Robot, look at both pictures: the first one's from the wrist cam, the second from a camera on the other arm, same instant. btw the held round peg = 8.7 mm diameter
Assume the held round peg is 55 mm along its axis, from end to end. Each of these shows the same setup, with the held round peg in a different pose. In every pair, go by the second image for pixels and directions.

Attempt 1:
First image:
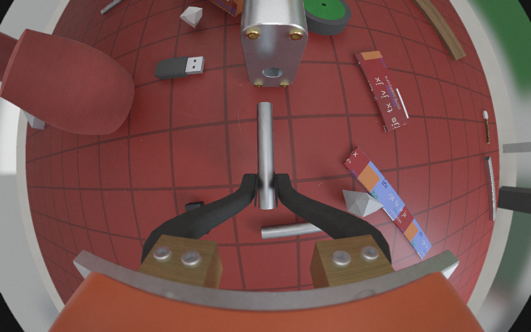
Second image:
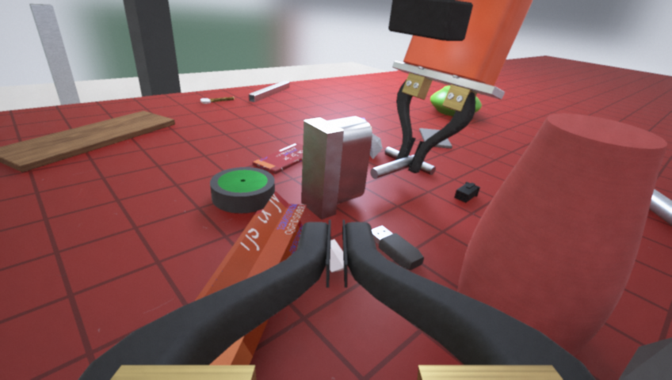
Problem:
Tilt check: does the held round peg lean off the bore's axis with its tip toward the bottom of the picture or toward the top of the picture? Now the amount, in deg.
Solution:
down, 2°
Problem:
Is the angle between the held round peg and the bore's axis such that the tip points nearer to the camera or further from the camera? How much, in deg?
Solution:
0°

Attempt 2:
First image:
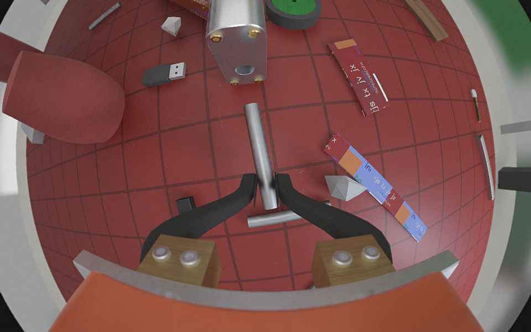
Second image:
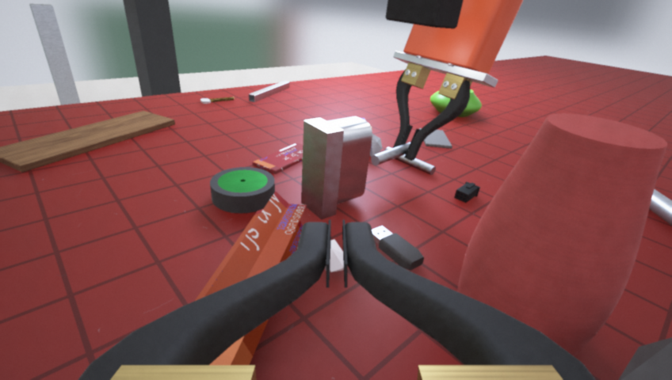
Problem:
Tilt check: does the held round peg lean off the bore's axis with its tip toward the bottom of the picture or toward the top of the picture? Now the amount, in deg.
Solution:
down, 4°
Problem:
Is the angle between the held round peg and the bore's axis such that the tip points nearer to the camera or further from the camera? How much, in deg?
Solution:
nearer, 6°

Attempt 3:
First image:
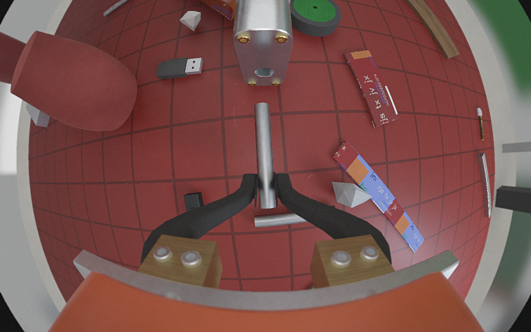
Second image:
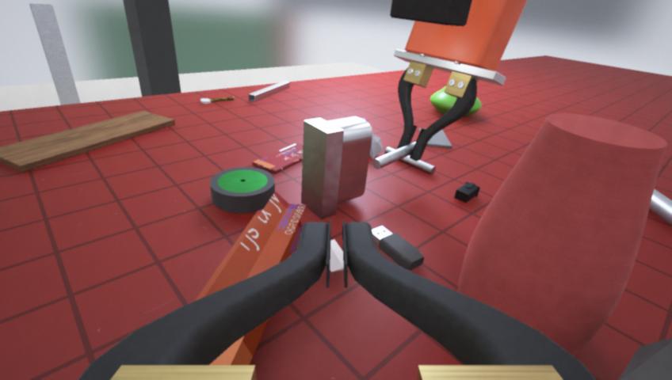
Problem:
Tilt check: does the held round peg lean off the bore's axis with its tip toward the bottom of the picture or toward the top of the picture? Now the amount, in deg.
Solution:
down, 6°
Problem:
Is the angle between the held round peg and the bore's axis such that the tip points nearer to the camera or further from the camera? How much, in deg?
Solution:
0°
